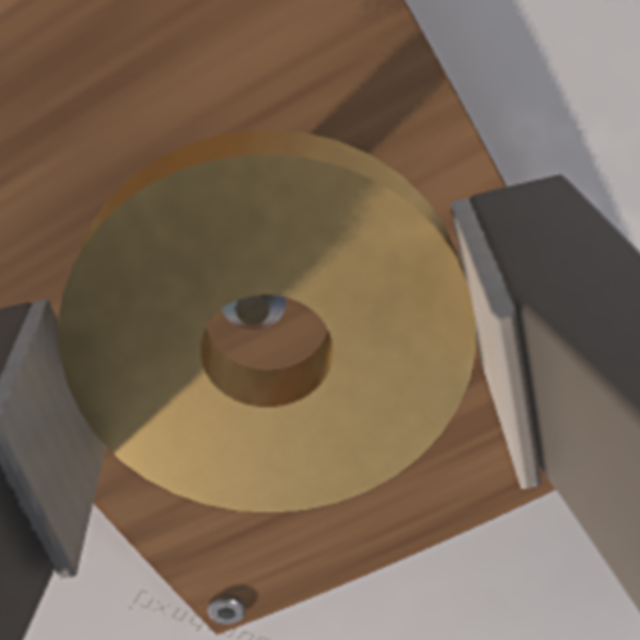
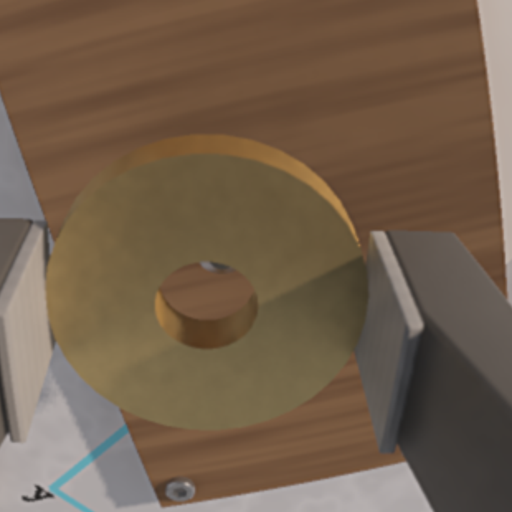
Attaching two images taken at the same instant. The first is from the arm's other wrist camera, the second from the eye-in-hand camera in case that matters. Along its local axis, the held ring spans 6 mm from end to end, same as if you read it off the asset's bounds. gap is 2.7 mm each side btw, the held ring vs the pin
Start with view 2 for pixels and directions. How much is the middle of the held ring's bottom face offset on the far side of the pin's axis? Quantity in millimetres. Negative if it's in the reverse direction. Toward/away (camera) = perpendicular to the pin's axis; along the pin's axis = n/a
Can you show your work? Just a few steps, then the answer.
View 2: leading end at [207, 279], pin at [222, 257]
View 1: leading end at [267, 317], pin at [252, 309]
Let g be the gap along the axis, d the offset away from view 2's camera, and s the offset to the right in view 2
s ≈ -1.9 mm
In view 2 it looks 2.7 mm out along the axis: 0.47 g + 0.88 d + 0.02 s = 2.7
In view 1 it looks 0.7 mm out along the axis: 0.5 g - 0.82 d + 0.3 s = 0.7
Solving: g = 4.1 mm, d = 0.9 mm
Answer: 0.9
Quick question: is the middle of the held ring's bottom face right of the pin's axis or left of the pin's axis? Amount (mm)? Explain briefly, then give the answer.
Leading end at [207, 279], pin at [222, 257]
Gap along the axis ≈ 4.0 mm
Pushed straight on, it lands at [207, 263]
Its miss has a component of 14.7 px left
Scale that way ≈ 7.78 px/mm
Offset = 14.7 / 7.78 = 1.9 mm
Answer: 1.9 mm left
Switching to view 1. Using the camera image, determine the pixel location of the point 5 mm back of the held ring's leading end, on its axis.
[266, 344]
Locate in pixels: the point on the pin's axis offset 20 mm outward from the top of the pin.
[247, 428]
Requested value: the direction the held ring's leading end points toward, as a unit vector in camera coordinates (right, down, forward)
[0.00, -0.45, 0.90]
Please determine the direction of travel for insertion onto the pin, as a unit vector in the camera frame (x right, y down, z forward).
[0.00, -0.45, 0.89]
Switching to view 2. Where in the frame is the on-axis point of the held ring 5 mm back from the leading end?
[206, 300]
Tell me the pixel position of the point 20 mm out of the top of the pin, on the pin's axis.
[223, 347]
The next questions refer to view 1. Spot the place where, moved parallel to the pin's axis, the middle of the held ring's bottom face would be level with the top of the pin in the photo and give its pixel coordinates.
[267, 297]
